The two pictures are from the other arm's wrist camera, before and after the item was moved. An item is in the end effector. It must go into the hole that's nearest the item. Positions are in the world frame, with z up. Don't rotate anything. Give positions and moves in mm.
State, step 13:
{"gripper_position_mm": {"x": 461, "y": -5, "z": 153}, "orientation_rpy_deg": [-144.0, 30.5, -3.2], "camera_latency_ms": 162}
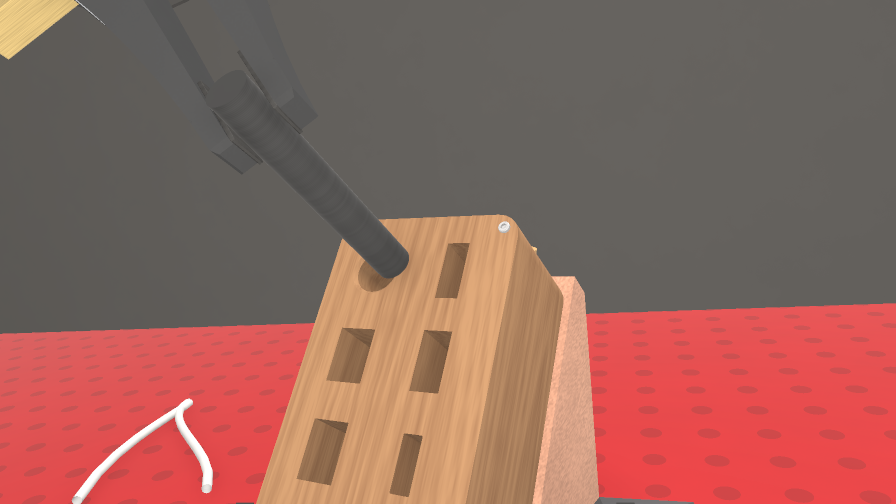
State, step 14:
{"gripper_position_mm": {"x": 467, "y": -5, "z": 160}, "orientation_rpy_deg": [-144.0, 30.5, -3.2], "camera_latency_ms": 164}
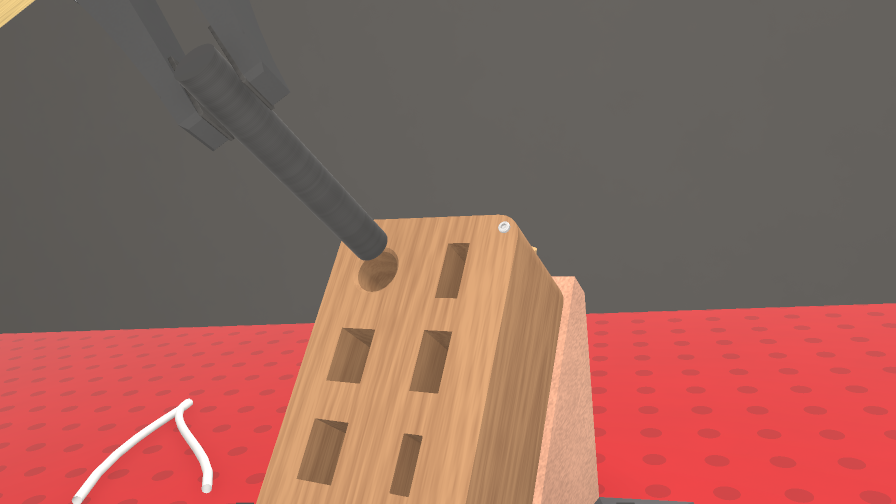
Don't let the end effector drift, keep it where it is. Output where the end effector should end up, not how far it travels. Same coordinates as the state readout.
{"x": 467, "y": -5, "z": 160}
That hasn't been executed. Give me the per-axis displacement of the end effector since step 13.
{"x": 6, "y": 0, "z": 7}
